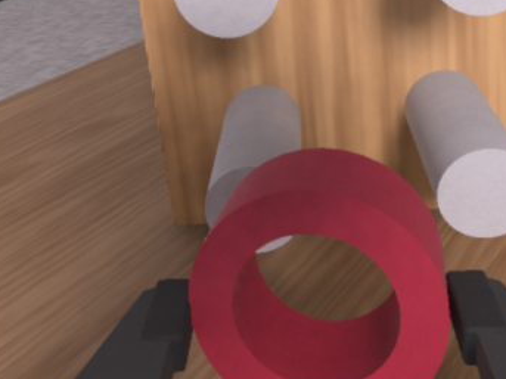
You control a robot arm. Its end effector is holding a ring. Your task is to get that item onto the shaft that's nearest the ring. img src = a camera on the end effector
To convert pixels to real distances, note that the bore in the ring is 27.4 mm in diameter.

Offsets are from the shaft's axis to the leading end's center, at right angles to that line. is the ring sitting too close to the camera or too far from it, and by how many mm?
too close to the camera, 1.9 mm
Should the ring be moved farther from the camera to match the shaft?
Yes
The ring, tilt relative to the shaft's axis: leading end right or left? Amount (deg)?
Right, 9°
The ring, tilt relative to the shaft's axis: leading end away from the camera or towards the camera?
Away
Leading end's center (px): (327, 254)
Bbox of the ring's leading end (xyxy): [217, 148, 442, 355]
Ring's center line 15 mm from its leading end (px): (317, 299)
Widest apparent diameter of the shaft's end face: 98 px
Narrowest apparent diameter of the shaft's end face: 85 px
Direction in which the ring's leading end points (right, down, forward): [0.19, -0.20, 0.96]
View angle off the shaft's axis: 31°
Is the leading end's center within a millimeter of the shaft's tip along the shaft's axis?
No
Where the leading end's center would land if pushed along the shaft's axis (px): (323, 204)
